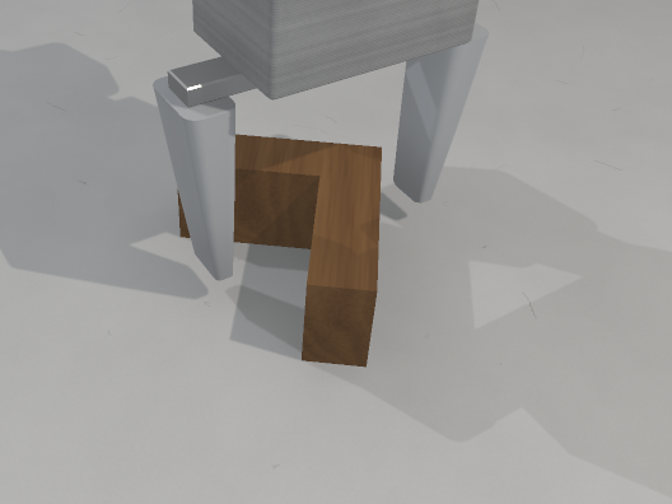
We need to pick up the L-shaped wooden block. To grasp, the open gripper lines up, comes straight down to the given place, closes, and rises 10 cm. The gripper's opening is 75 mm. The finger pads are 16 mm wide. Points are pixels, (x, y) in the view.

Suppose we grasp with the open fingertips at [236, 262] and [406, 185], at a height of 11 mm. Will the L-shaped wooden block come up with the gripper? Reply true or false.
true
